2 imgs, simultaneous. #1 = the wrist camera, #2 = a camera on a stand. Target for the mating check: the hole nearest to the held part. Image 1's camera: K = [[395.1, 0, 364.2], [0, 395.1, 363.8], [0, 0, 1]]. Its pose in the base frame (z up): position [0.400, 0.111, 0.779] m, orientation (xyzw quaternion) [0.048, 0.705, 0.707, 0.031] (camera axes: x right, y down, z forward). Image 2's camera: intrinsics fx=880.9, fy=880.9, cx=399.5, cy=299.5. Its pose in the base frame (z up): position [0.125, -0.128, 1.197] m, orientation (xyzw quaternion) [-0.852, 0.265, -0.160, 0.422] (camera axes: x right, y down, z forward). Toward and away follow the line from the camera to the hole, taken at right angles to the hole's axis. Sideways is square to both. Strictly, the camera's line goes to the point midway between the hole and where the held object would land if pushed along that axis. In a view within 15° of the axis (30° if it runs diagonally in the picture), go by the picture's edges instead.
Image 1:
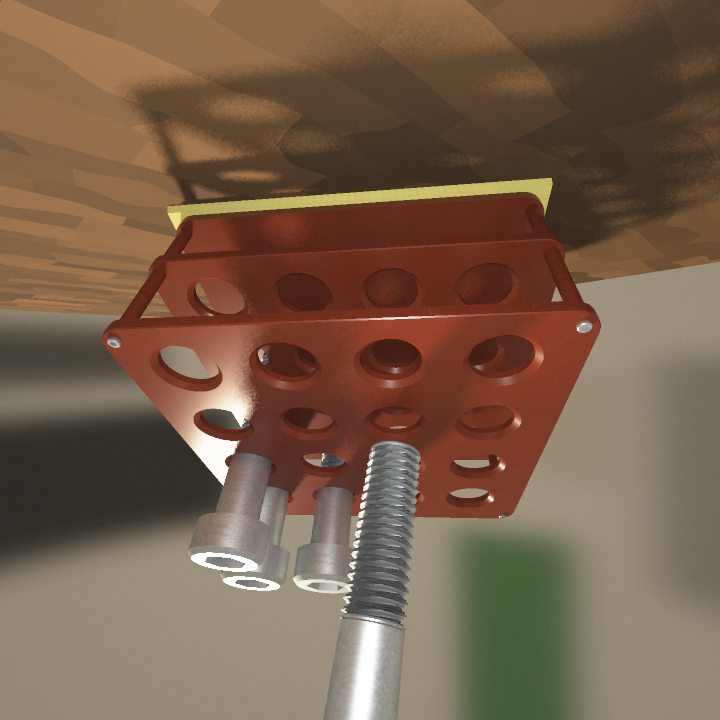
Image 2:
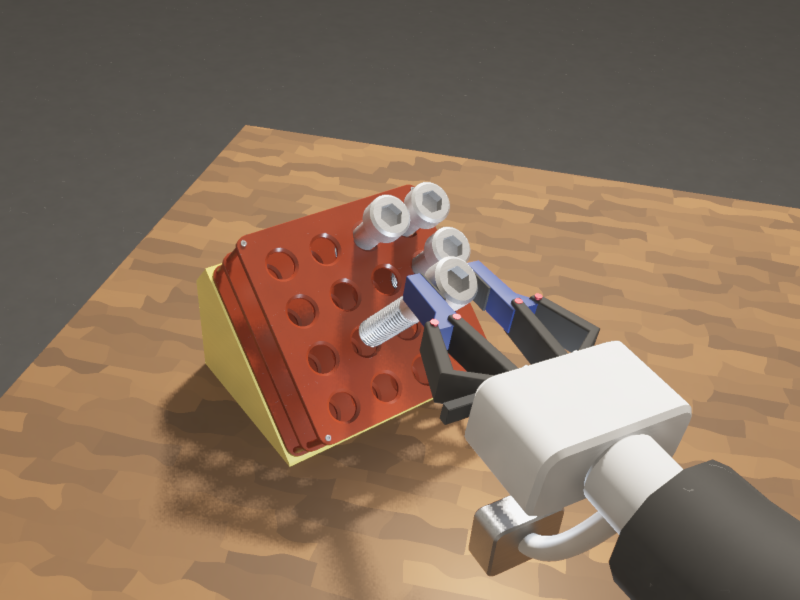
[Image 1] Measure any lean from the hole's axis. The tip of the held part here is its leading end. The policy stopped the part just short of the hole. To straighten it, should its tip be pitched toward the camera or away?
Its tip should be pitched away from the camera.
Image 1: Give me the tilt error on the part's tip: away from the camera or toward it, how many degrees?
Toward the camera, 2°
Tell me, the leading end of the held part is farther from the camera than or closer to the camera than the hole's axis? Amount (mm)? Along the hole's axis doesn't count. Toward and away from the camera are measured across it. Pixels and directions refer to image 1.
Farther, 3 mm
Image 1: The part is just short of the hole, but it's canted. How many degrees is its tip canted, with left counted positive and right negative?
-7°
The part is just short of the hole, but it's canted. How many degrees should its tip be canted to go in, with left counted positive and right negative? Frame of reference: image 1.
+7°
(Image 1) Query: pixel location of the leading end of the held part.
x=395, y=452
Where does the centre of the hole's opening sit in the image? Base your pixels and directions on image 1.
x=395, y=424
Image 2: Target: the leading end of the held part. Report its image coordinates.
x=370, y=333
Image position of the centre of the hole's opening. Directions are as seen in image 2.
x=366, y=340
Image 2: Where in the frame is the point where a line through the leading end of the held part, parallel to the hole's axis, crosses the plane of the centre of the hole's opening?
x=364, y=337
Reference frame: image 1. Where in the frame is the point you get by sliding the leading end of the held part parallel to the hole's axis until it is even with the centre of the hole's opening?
x=395, y=428
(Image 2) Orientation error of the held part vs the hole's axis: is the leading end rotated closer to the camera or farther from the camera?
Closer
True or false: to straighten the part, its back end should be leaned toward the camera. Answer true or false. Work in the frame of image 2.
true
